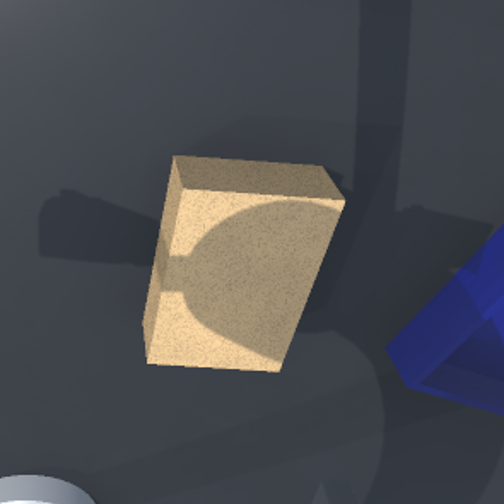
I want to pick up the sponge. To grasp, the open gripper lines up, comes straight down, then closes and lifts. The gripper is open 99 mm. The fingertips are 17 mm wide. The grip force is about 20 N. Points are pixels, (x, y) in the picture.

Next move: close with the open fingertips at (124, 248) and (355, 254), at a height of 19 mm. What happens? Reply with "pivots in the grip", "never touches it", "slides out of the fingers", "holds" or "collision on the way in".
holds
